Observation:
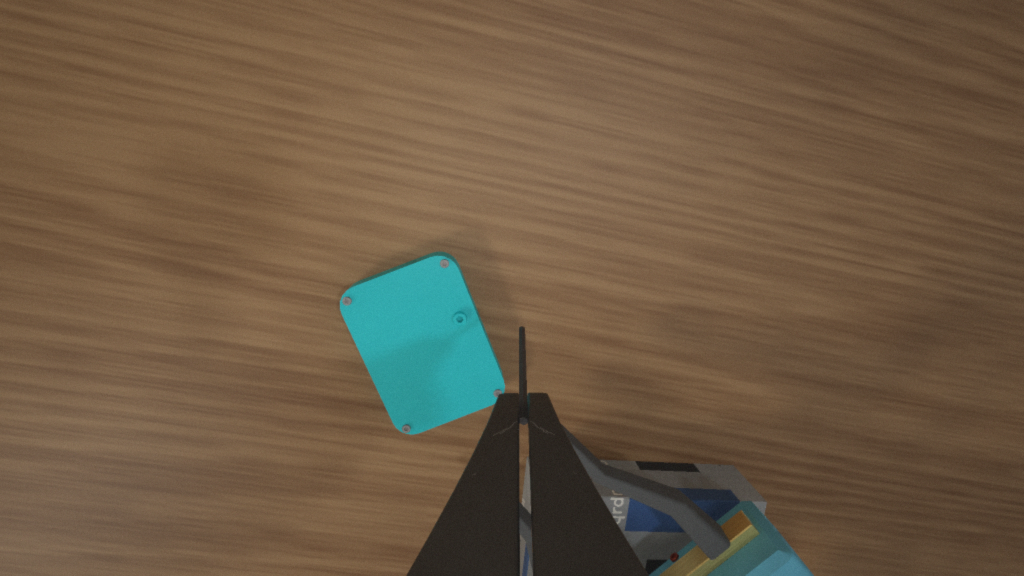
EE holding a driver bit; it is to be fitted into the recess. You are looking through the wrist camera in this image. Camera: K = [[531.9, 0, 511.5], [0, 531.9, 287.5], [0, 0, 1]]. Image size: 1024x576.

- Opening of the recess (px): (459, 319)
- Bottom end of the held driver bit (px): (521, 329)
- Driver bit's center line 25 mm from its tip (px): (522, 354)
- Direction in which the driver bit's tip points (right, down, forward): [0.01, -0.31, 0.95]
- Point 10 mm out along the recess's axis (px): (459, 325)
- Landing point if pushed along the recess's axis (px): (512, 303)
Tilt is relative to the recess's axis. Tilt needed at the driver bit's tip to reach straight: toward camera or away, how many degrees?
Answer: Away, 5°
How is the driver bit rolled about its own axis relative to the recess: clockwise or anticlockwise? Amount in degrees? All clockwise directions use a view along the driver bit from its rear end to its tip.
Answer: Unclear from this view: somewhere between 26° clockwise and 15° anticlockwise. A closer look or another angle would help.
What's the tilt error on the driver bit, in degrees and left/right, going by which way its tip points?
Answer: 7° right
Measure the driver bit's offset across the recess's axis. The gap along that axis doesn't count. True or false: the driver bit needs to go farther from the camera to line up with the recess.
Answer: True
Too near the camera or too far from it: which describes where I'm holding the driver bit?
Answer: Too near the camera.
